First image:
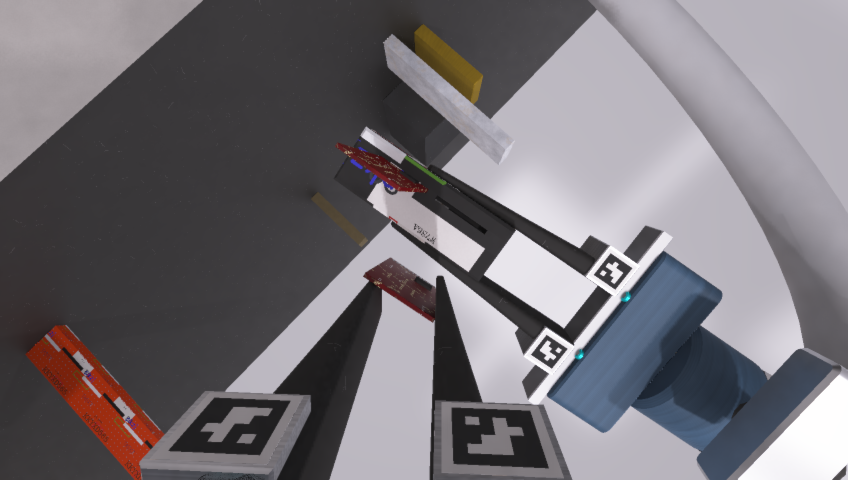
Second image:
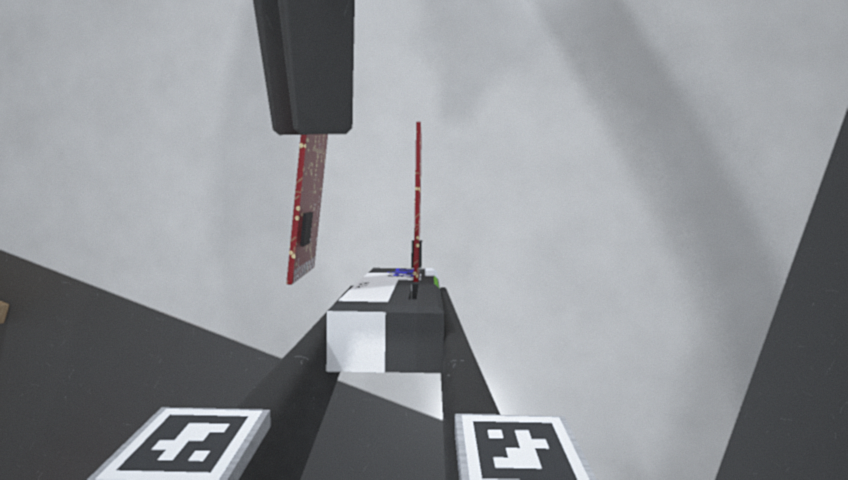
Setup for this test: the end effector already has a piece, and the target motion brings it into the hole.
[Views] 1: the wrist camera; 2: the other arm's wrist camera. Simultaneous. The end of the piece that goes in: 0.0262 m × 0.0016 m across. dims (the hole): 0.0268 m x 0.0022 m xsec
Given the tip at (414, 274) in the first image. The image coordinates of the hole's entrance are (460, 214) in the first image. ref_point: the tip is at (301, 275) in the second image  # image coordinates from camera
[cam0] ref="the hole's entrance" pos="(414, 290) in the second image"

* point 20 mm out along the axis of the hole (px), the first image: (456, 217)
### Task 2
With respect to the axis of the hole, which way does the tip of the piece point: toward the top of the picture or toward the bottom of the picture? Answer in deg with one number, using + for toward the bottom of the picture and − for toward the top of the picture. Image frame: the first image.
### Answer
+3
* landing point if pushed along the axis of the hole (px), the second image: (301, 287)
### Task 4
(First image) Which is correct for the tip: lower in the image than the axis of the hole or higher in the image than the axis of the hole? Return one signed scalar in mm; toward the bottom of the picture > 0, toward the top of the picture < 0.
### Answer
+26.6
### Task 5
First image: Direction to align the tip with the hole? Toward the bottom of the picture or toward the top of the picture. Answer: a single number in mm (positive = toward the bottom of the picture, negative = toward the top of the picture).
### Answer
-26.6
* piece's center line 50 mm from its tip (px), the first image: (402, 293)
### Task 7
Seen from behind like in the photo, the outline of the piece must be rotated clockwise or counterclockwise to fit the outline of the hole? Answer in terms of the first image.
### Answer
clockwise
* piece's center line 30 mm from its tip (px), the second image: (311, 173)
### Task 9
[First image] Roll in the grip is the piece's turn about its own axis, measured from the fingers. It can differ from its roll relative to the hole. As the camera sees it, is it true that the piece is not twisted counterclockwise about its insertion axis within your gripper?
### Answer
Yes
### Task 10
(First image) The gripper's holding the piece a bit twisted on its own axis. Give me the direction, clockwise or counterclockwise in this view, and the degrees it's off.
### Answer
Clockwise, 32°
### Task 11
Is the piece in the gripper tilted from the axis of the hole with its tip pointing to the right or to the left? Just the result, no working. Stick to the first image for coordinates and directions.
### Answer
left
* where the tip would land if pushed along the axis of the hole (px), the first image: (415, 273)
